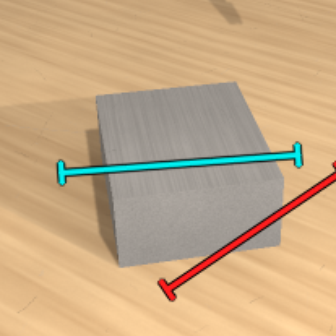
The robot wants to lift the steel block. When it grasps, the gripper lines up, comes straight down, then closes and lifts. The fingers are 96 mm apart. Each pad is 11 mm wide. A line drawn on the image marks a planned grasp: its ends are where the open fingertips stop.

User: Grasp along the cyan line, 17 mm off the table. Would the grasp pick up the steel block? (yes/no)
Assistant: yes
